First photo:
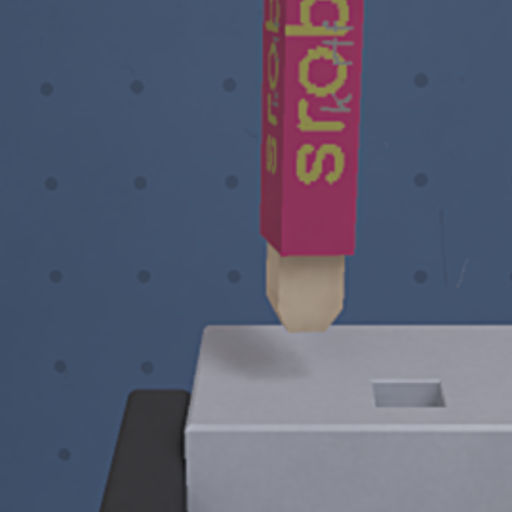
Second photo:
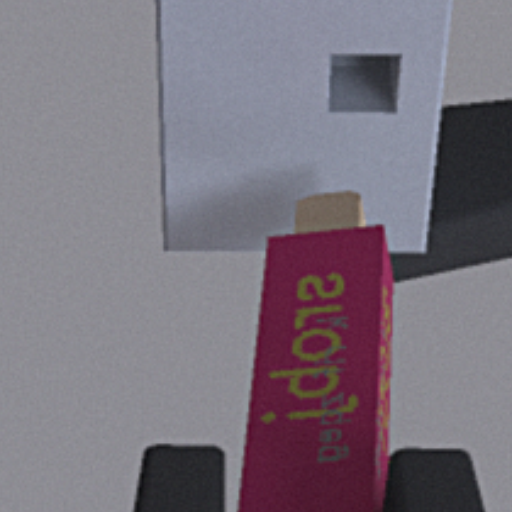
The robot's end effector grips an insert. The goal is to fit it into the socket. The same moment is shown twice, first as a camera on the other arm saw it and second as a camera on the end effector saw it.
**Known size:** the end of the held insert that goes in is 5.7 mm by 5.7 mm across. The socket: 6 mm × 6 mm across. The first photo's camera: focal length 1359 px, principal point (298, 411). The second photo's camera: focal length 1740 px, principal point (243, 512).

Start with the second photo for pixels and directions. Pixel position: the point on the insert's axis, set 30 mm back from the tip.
(318, 437)
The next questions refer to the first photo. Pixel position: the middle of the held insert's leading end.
(303, 327)
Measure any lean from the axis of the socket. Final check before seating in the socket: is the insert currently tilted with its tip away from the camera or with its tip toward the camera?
It is tilted with its tip 5° toward the camera.
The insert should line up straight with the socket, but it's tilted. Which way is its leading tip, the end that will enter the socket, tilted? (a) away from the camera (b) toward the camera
b
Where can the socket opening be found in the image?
(408, 393)
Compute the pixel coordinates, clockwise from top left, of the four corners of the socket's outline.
(372, 380), (438, 380), (445, 406), (375, 406)
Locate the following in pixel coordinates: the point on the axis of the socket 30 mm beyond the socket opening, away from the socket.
(419, 47)
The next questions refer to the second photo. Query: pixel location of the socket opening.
(363, 84)
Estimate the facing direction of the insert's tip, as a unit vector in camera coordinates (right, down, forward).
[0.08, -0.72, 0.69]
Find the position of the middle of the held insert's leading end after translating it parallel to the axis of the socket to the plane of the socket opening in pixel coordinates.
(332, 170)
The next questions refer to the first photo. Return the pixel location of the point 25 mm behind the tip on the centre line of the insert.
(310, 36)
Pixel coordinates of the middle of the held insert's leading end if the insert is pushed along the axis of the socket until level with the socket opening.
(303, 383)
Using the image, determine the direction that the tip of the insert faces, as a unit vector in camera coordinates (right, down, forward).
[-0.02, 0.95, 0.31]
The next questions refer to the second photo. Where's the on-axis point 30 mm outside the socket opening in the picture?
(385, 310)
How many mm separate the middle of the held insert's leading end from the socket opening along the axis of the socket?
5.4 mm
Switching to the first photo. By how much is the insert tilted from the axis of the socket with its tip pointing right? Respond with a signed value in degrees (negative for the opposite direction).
-1
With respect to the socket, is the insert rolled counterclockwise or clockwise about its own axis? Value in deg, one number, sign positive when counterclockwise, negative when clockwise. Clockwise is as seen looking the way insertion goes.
12
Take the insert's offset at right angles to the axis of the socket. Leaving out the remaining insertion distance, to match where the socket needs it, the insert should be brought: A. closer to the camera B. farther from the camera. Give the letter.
A
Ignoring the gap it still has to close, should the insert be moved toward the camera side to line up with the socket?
Yes
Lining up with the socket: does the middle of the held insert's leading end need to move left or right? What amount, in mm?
right, 9.4 mm
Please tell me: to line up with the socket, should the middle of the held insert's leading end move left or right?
right
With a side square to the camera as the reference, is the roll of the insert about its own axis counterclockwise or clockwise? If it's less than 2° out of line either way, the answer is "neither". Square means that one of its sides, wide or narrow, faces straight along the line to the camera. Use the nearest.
counterclockwise
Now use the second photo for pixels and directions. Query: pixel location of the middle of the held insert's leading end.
(334, 207)
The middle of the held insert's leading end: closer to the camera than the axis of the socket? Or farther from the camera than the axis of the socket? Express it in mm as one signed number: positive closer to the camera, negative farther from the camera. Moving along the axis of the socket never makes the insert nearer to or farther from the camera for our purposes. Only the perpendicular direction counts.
-9.0
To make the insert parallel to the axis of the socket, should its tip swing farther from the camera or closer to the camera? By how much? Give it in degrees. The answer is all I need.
closer, 2°
